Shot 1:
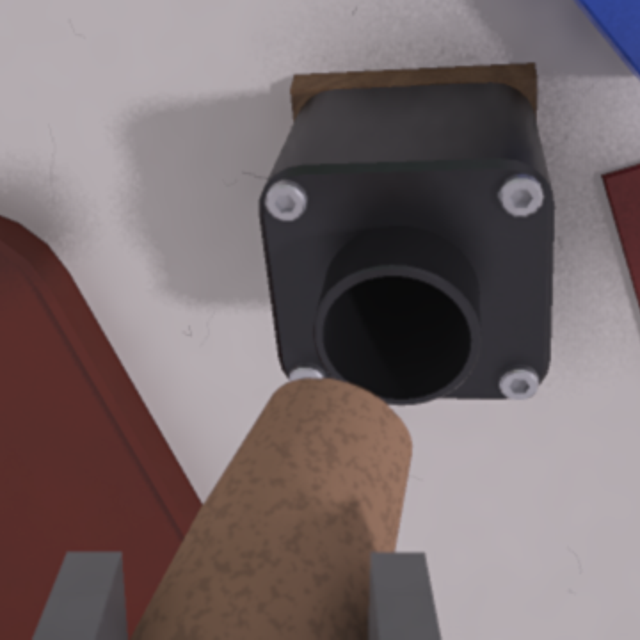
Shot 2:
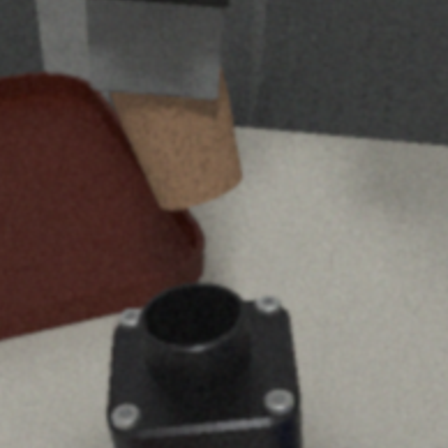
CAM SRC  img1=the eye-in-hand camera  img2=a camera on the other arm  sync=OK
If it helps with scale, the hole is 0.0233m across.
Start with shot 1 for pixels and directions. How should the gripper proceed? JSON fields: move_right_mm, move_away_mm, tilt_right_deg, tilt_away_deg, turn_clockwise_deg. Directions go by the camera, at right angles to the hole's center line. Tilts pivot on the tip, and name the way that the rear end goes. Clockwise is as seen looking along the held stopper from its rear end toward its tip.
{"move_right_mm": 6.1, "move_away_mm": 4.6, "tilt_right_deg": 10, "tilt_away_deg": -13, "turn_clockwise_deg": 0}
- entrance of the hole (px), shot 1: (395, 339)
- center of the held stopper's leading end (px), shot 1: (338, 430)
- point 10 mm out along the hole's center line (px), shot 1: (391, 378)
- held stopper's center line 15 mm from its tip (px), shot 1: (299, 533)
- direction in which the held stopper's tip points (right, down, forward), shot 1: [0.33, -0.60, 0.73]
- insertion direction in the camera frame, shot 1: [0.15, -0.44, 0.89]
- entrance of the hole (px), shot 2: (192, 314)
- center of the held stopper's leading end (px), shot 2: (200, 190)
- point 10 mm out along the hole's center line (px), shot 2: (186, 278)
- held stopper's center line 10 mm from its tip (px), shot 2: (186, 144)
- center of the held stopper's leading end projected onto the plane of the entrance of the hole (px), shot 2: (214, 298)
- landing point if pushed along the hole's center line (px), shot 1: (360, 309)
